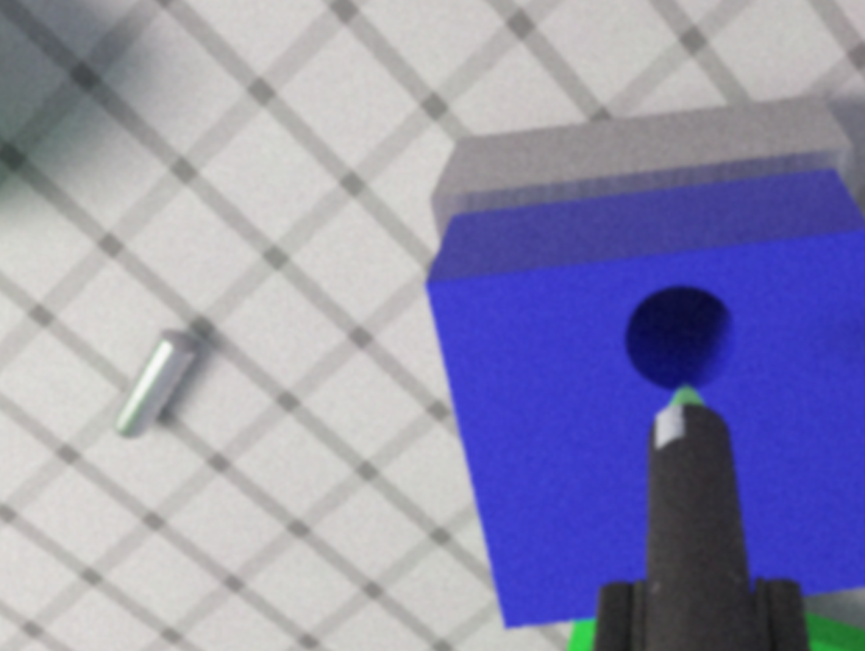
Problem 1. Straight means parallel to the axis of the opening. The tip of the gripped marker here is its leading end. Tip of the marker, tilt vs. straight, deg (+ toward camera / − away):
-3°
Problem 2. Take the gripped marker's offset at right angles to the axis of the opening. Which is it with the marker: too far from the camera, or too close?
Too far from the camera, 1 mm.
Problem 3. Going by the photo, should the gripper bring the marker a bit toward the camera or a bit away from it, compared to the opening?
A bit toward the camera, 1 mm.
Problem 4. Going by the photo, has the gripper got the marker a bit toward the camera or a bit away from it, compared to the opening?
A bit away from the camera, 1 mm.
